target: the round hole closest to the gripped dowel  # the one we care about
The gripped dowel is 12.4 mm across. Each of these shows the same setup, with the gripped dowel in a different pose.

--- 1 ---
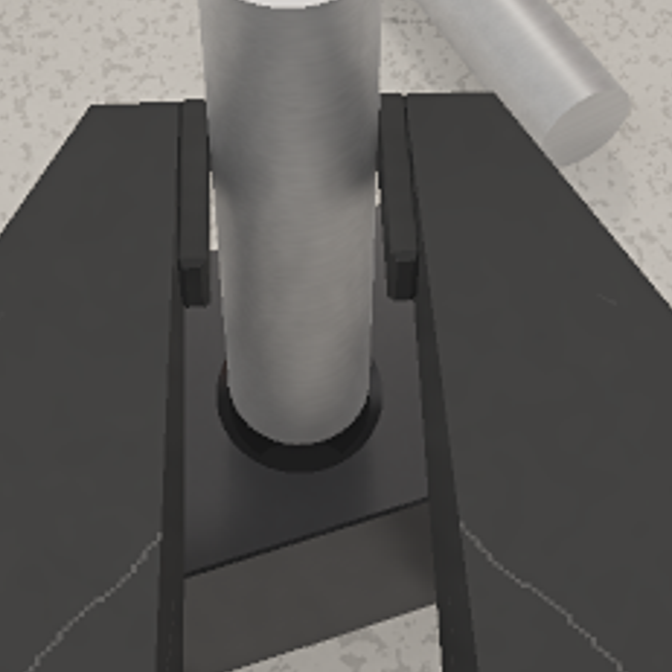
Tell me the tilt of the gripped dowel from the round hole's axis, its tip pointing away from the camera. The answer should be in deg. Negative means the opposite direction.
0
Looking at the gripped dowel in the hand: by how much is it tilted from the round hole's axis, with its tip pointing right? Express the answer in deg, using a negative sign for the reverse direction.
0
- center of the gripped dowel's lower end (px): (299, 377)
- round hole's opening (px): (299, 392)
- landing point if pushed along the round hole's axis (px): (299, 392)

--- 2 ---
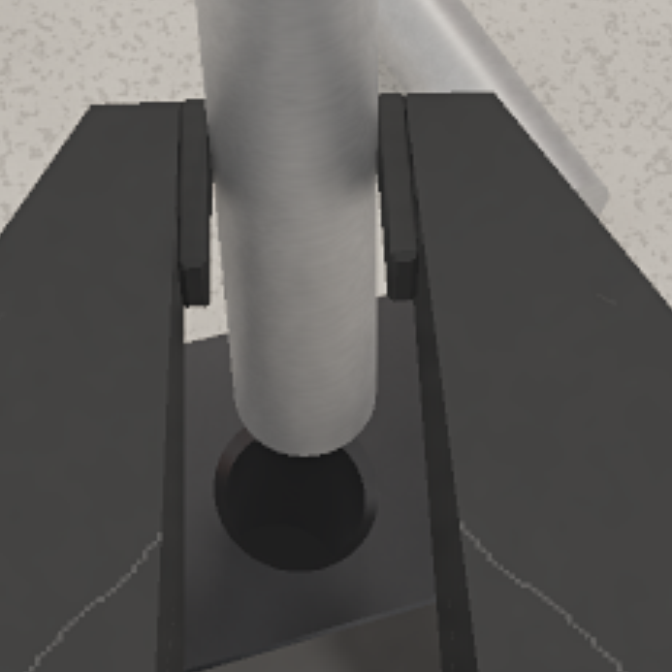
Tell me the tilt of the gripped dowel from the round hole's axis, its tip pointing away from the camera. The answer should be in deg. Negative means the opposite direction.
-1
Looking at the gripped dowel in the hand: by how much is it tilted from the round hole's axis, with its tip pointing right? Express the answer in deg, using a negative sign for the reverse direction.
6
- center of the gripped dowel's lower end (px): (305, 389)
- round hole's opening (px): (296, 488)
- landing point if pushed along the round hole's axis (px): (295, 445)

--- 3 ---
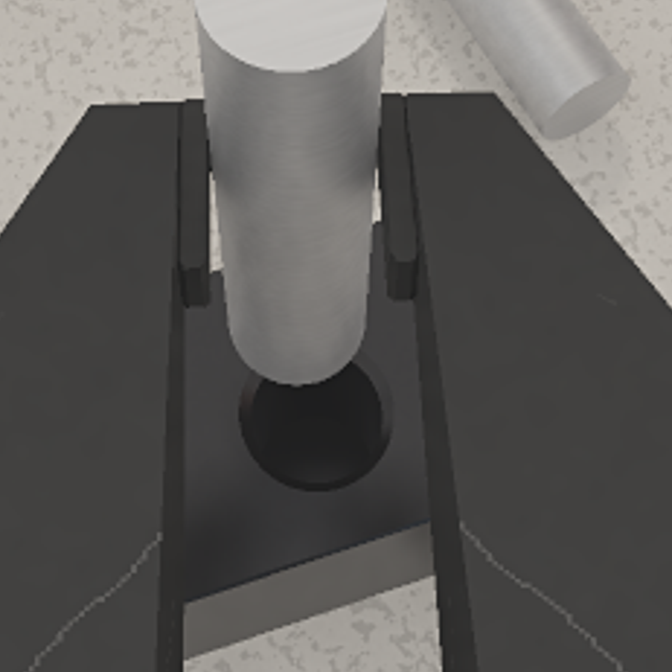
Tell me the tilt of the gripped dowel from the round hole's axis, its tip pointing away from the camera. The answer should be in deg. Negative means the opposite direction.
0
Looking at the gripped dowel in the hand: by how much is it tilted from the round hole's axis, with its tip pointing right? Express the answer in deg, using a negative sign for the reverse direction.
0
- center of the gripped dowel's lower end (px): (296, 316)
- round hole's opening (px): (316, 411)
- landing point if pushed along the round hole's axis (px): (297, 370)

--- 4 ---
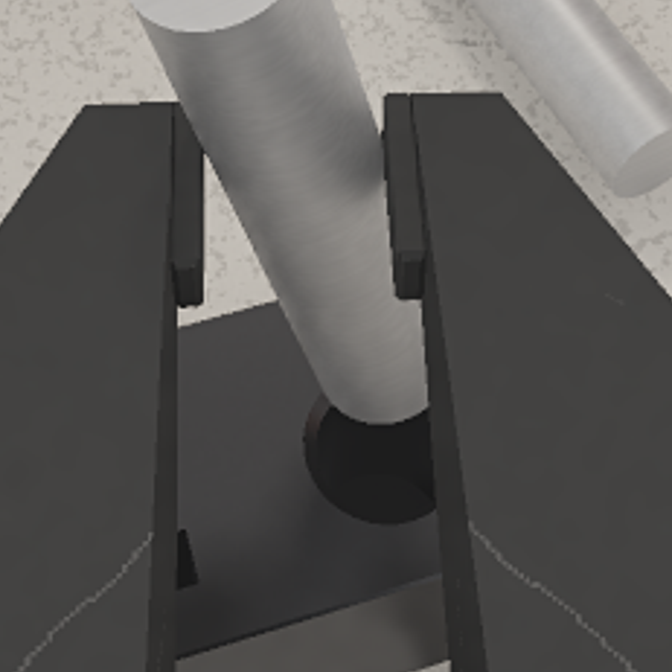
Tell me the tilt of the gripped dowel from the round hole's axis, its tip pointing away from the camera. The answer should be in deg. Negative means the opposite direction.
1
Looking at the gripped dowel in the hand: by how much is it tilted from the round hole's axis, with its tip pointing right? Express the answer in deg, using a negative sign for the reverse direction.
12
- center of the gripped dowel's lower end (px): (384, 355)
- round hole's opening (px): (385, 442)
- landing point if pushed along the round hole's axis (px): (382, 404)

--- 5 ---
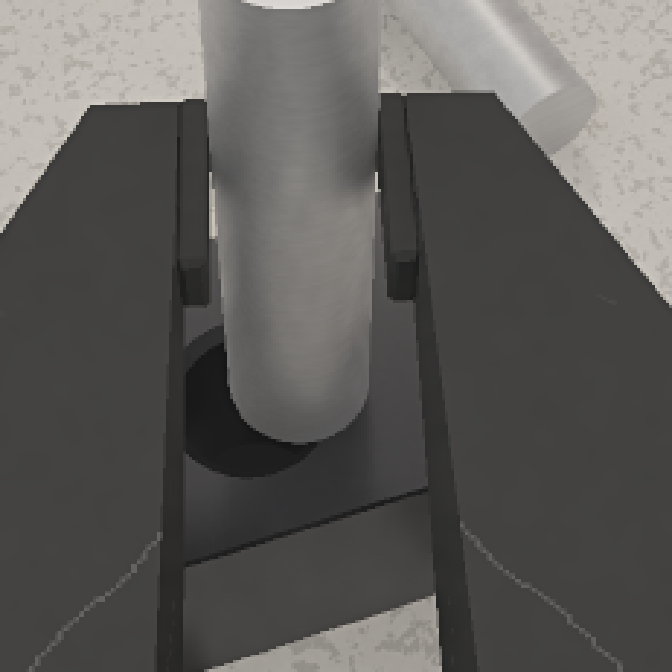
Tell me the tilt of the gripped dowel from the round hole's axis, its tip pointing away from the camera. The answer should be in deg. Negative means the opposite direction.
0
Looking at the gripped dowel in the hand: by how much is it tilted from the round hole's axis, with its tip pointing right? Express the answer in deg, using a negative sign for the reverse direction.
0
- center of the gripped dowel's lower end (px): (299, 376)
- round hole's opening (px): (249, 395)
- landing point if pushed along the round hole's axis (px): (299, 377)

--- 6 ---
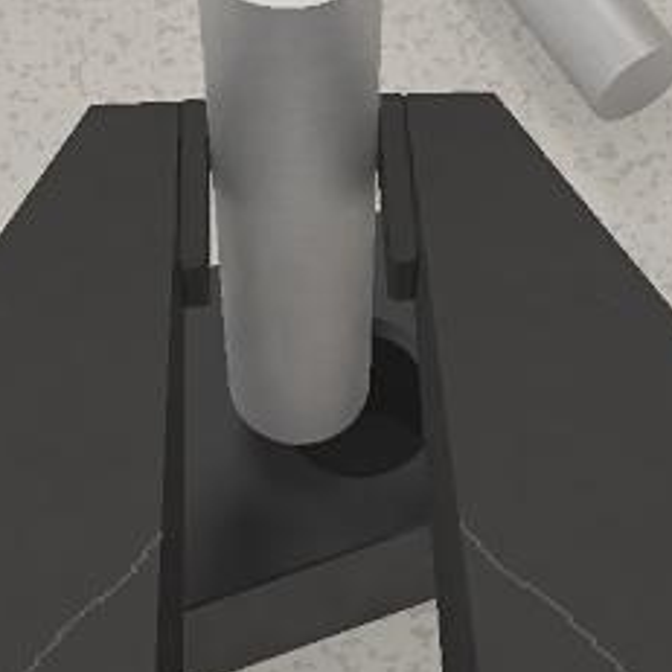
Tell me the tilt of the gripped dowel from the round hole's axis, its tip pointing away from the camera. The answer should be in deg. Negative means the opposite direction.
-6
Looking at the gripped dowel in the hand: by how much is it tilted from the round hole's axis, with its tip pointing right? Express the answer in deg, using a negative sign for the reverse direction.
-4
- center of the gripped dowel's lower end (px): (299, 377)
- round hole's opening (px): (358, 394)
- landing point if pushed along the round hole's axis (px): (303, 400)

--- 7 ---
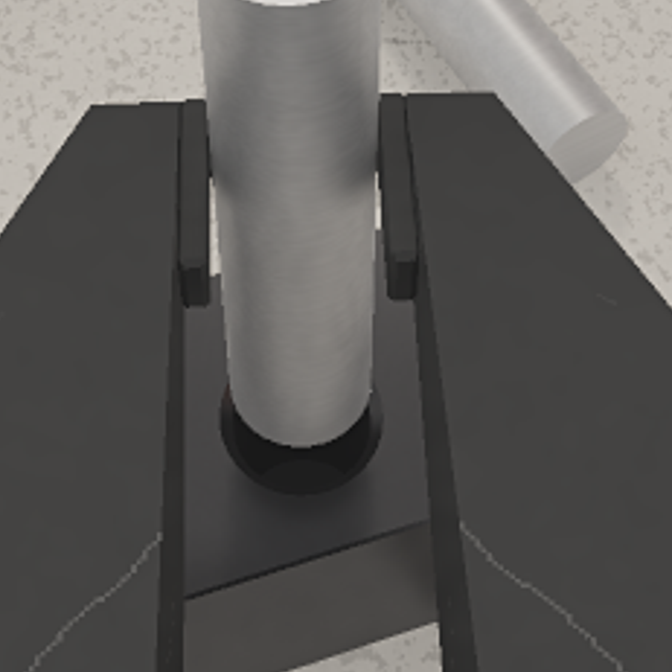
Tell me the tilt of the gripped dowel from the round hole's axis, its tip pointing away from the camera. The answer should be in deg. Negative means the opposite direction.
0
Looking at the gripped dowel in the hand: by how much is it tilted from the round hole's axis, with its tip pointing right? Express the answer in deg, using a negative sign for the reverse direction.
0
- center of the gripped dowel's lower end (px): (300, 379)
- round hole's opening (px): (301, 415)
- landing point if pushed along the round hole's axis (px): (301, 416)

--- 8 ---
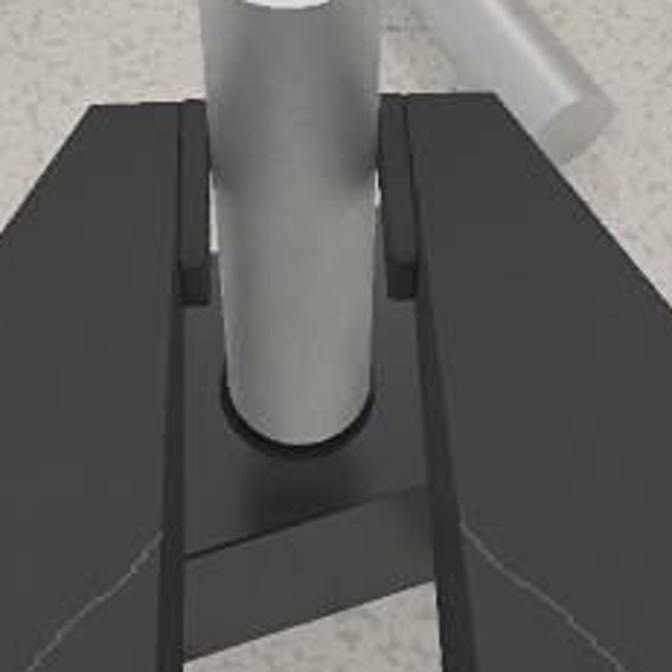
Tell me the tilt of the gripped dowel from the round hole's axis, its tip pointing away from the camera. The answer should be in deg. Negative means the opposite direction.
0
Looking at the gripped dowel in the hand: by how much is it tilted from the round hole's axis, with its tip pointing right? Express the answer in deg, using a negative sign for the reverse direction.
0
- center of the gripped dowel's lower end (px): (299, 377)
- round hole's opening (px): (297, 385)
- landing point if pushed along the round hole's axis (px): (300, 437)
